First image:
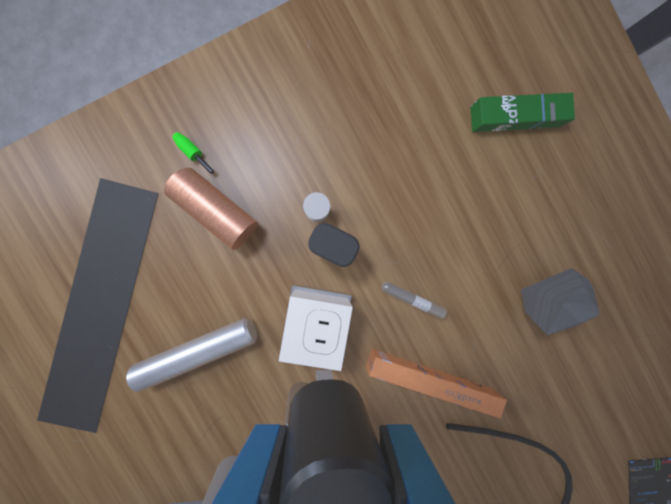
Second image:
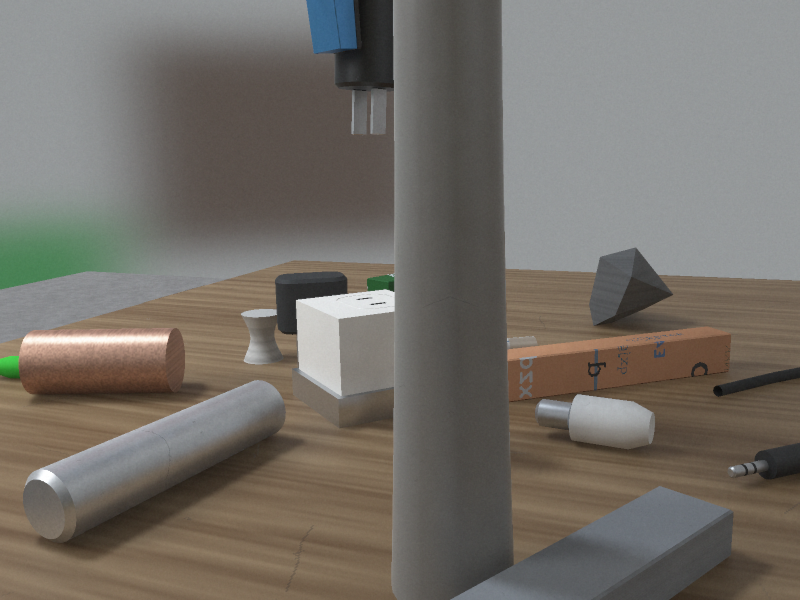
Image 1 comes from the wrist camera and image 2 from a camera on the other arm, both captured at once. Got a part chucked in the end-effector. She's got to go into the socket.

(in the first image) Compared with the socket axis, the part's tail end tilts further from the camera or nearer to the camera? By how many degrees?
further, 1°

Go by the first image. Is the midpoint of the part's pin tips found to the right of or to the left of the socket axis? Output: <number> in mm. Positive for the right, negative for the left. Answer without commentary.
0.2

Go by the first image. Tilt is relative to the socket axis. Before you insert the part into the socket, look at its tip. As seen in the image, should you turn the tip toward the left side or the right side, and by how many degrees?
The right side, 3 degrees

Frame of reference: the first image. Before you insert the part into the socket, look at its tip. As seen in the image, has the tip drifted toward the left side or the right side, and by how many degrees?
The left side, 3 degrees

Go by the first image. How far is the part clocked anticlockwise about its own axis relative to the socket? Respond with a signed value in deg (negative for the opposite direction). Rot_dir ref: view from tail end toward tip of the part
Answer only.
10

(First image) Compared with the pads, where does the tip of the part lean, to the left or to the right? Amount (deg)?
left, 6°
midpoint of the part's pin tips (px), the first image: x=323, y=386
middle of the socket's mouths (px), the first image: x=322, y=332
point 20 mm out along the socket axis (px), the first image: x=322, y=343
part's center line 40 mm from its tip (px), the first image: x=333, y=468
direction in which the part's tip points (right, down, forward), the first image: [-0.10, -0.02, 0.99]
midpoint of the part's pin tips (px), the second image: x=368, y=134
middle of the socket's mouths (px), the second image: x=371, y=301
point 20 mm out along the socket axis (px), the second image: x=369, y=252
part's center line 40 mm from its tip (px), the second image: x=370, y=29
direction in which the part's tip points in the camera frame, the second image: [-0.03, 0.99, 0.17]
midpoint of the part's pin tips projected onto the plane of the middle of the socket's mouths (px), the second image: x=373, y=301
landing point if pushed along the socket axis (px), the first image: x=322, y=333

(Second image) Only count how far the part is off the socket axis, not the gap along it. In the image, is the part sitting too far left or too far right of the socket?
Right

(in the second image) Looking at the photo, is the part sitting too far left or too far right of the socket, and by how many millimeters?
Too far right, 0.7 mm
